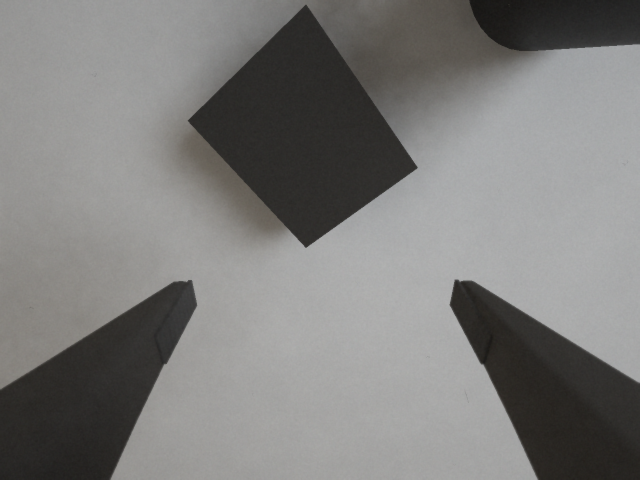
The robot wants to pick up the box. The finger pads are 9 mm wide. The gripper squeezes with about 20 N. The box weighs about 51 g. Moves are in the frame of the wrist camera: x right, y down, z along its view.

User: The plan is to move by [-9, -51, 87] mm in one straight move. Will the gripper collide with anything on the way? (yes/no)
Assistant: yes

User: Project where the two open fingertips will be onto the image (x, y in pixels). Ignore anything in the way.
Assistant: [236, 172] and [371, 172]
